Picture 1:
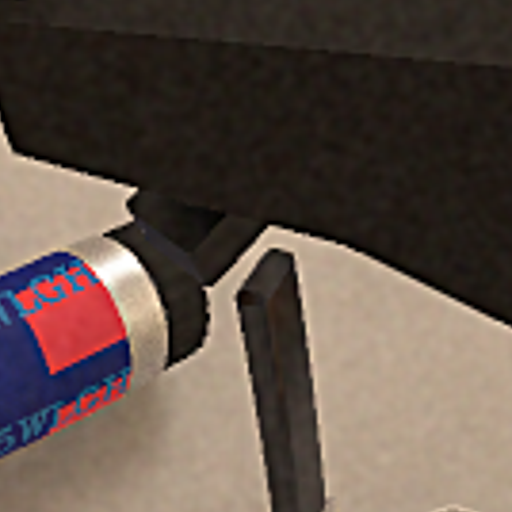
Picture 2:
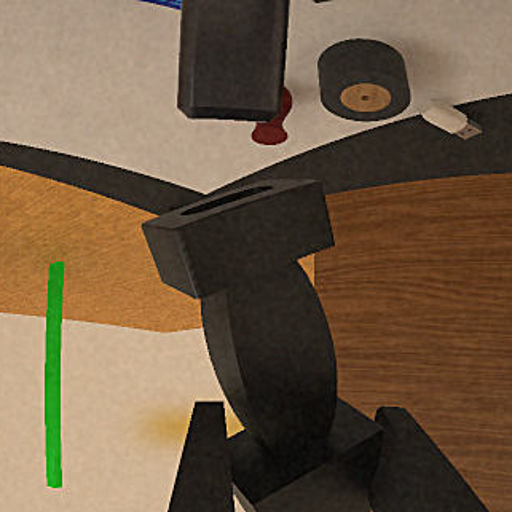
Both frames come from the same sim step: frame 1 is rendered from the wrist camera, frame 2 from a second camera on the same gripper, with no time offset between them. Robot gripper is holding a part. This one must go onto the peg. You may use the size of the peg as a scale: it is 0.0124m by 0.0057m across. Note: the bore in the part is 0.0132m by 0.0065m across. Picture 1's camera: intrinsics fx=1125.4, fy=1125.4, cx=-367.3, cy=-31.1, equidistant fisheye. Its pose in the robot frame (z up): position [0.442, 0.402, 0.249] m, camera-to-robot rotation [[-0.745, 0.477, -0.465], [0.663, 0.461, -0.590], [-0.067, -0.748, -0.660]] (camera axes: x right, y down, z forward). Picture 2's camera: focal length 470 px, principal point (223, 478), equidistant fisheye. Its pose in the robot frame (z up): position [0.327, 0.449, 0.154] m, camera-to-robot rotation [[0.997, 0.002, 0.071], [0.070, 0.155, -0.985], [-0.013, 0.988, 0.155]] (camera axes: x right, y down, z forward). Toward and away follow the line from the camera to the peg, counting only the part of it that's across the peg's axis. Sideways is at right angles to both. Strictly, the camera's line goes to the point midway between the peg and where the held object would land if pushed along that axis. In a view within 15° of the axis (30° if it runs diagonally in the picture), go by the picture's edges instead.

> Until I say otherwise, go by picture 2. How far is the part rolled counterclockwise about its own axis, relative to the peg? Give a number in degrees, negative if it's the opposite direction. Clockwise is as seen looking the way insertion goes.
-23
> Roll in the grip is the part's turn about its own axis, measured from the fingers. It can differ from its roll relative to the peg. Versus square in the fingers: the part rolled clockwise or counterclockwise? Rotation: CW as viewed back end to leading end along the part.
clockwise
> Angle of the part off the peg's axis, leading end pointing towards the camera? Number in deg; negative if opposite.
1
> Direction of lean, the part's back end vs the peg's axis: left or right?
right
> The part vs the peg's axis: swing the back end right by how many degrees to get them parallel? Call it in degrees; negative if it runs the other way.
-19
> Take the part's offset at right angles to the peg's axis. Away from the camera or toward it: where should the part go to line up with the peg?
Toward it
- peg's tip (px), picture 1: (263, 269)
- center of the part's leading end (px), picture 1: (229, 210)
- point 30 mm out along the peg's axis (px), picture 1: (227, 95)
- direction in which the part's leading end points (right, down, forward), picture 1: [0.63, 0.68, 0.37]
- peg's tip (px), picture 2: (228, 120)
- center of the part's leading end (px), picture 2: (227, 199)
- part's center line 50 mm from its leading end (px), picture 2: (300, 470)
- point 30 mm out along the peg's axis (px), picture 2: (217, 335)
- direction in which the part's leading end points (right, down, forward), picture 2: [-0.28, -0.71, -0.65]
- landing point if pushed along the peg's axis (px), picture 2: (231, 121)
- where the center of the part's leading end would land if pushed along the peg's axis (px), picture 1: (241, 269)
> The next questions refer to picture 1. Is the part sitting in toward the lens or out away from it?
out
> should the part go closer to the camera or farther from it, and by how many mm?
closer to the camera, 1 mm
